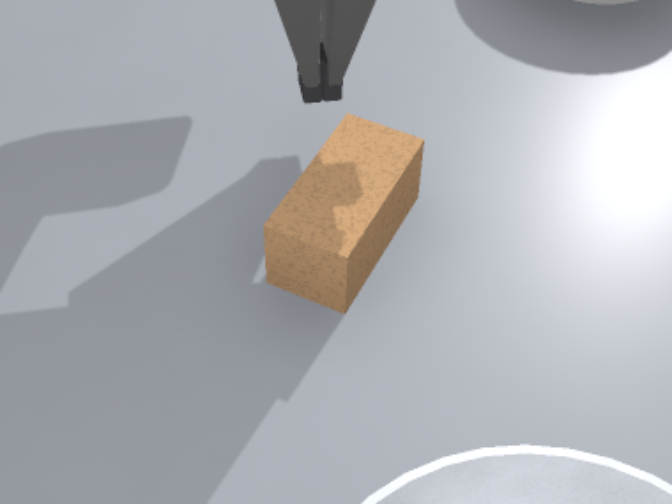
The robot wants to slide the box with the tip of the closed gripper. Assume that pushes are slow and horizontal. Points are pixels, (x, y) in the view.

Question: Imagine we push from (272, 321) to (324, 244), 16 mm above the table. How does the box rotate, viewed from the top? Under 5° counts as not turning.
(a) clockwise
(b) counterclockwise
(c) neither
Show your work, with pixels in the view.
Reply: In the view, it goes mostly up.
The center of mass is at (346, 210).
The push's line passes through the center of mass.
Pushing up, through the center of mass, slides it with almost no turn.
Answer: c
